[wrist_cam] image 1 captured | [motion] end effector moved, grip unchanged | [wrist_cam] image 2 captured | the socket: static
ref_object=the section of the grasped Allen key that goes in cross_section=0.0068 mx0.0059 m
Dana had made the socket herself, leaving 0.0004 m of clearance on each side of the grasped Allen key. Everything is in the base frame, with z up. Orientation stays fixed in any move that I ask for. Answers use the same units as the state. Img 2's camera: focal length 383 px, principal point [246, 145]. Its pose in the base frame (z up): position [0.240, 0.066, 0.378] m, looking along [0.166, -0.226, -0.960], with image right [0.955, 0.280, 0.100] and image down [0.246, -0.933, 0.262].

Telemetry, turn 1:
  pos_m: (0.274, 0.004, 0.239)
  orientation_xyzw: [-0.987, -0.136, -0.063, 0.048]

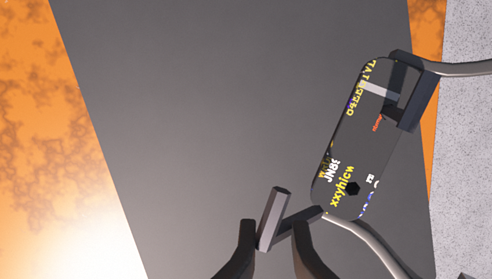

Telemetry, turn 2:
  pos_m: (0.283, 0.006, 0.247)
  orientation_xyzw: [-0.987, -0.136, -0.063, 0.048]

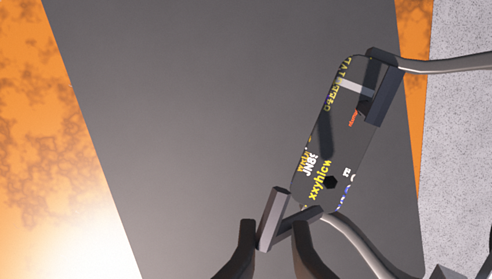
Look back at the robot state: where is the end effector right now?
(0.283, 0.006, 0.247)

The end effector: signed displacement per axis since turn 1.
(0.009, 0.002, 0.008)
